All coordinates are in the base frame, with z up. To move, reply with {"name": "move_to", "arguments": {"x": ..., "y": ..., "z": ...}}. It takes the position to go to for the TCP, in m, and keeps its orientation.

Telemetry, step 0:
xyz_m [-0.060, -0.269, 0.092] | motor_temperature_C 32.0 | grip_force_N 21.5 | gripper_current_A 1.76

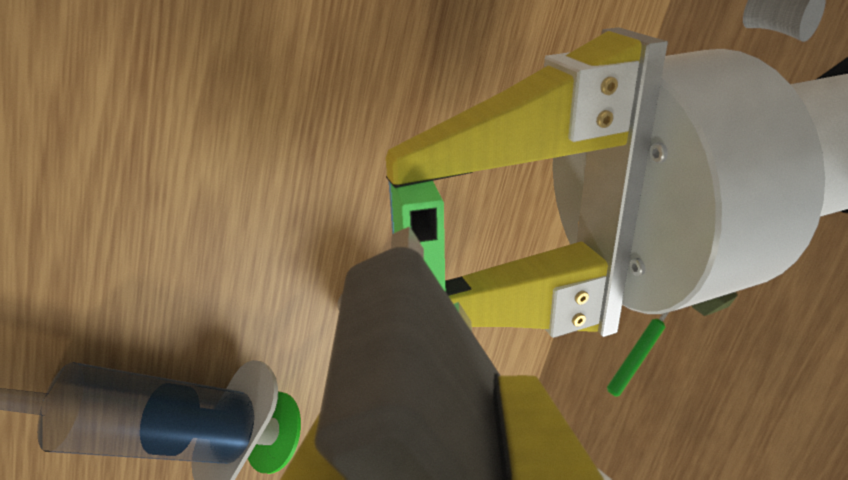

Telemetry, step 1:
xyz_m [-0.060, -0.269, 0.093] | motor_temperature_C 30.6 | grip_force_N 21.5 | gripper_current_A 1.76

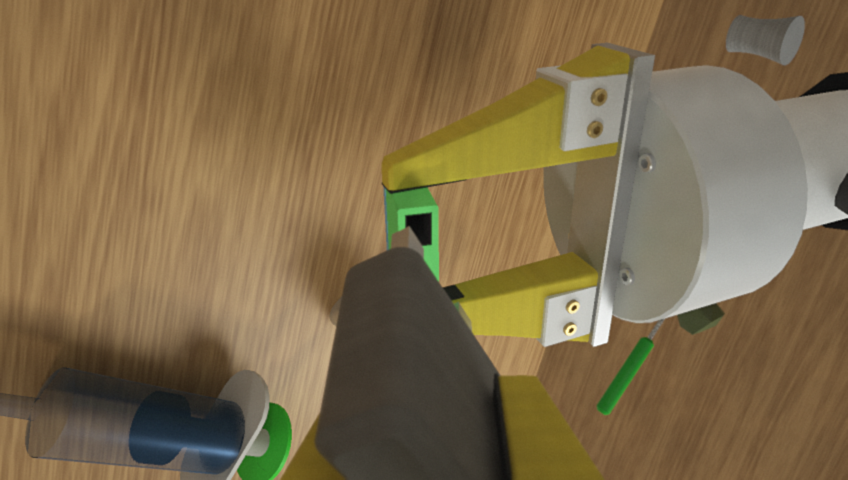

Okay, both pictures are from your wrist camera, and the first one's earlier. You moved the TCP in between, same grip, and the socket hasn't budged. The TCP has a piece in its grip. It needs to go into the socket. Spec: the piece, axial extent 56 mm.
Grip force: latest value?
21.5 N
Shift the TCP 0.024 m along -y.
{"name": "move_to", "arguments": {"x": -0.060, "y": -0.293, "z": 0.093}}
